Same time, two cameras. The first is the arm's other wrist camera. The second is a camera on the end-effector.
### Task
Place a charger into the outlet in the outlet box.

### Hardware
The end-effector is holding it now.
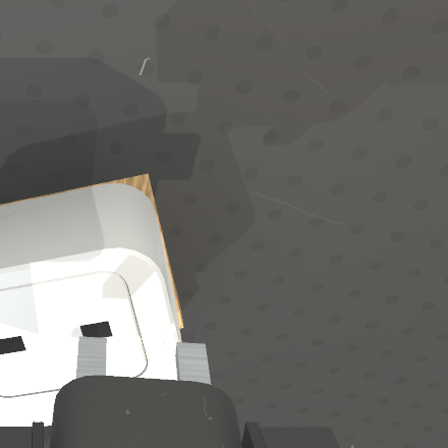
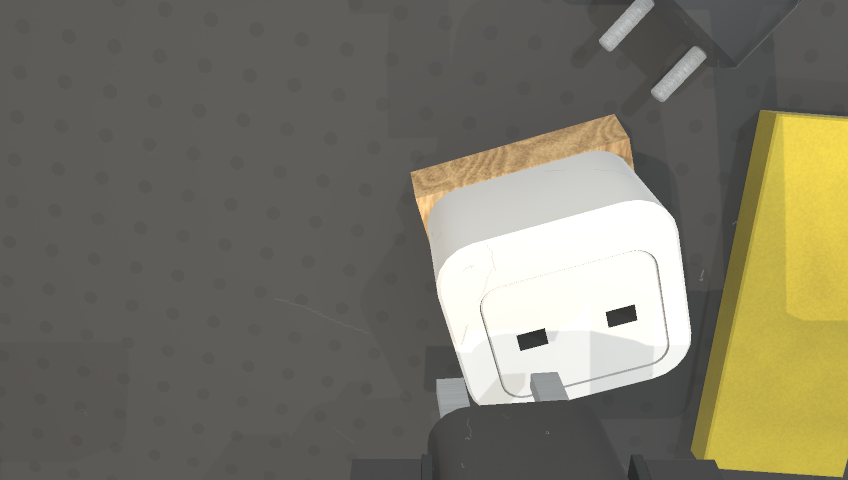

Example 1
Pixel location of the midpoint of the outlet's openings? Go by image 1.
(52, 338)

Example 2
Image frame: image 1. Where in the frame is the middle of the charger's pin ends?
(141, 345)

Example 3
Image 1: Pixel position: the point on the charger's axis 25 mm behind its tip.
(143, 430)

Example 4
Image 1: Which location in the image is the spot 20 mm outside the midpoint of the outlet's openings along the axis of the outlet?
(47, 396)

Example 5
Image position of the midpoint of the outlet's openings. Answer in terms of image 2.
(576, 327)

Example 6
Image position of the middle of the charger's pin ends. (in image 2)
(496, 381)

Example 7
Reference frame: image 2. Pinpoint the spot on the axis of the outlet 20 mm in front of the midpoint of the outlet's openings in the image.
(599, 380)

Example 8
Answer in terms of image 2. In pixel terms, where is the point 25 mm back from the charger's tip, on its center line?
(518, 456)

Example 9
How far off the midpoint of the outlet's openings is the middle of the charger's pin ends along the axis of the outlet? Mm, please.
9.7 mm

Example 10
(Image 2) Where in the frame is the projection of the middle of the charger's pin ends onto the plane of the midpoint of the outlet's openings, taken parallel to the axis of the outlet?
(490, 356)

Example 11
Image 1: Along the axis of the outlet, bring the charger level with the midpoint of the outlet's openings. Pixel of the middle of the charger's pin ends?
(139, 318)

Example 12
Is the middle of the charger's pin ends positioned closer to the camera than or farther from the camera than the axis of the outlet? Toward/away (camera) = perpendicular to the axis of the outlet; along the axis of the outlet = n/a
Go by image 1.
closer

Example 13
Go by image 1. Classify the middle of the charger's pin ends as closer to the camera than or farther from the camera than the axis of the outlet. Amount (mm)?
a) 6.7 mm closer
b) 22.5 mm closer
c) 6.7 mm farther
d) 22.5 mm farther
a

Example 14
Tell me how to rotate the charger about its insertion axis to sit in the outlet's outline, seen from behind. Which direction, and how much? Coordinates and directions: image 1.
Counterclockwise, 15 degrees

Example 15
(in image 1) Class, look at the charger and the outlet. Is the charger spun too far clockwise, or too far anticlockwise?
clockwise

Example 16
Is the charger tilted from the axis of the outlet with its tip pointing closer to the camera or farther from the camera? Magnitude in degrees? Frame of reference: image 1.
closer, 2 degrees

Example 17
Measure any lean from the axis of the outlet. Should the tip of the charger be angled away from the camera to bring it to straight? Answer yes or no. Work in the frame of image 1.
yes

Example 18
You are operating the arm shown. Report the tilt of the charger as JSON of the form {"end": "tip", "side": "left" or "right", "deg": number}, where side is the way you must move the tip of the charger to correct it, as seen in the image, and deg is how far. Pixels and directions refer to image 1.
{"end": "tip", "side": "left", "deg": 2}

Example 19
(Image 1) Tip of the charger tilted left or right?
Right
